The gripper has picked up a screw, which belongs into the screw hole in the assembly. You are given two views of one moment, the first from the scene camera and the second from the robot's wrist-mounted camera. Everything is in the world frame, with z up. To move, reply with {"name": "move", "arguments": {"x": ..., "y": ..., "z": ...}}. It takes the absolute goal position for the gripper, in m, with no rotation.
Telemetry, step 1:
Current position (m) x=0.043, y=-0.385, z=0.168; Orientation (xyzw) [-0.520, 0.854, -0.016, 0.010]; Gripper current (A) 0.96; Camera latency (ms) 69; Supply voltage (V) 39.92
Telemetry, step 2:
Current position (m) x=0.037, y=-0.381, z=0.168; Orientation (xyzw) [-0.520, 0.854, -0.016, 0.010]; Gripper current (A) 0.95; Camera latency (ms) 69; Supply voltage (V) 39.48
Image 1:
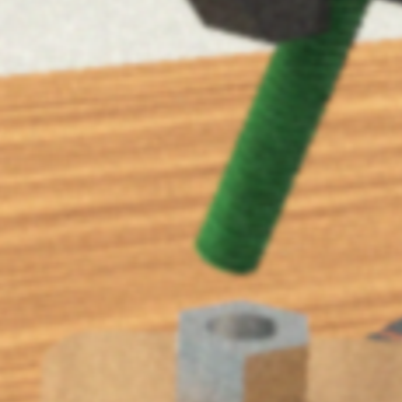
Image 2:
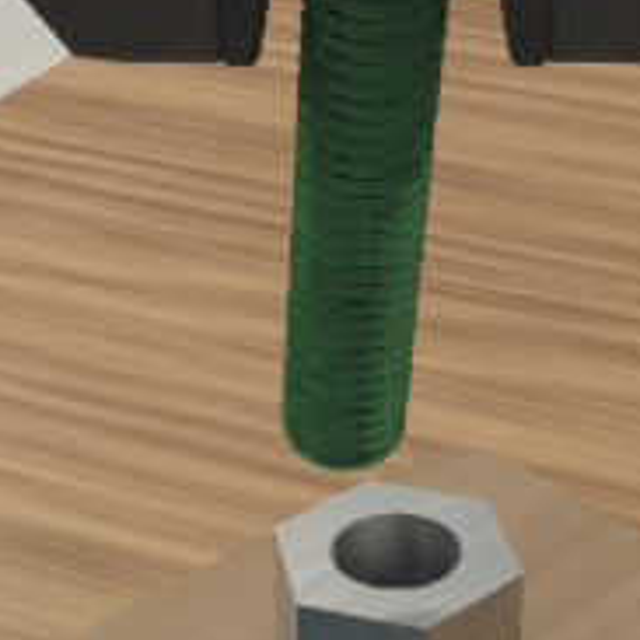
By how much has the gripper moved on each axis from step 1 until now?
x=-0.006, y=0.004, z=0.000

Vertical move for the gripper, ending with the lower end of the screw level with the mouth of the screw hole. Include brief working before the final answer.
Now at x=0.037, y=-0.381, z=0.168
Move by x=0.000, y=0.000, z=-0.009
x: 0.037 + 0.000 = 0.037
y: -0.381 + 0.000 = -0.381
z: 0.168 - 0.009 = 0.159
=> {"name": "move", "arguments": {"x": 0.037, "y": -0.381, "z": 0.159}}
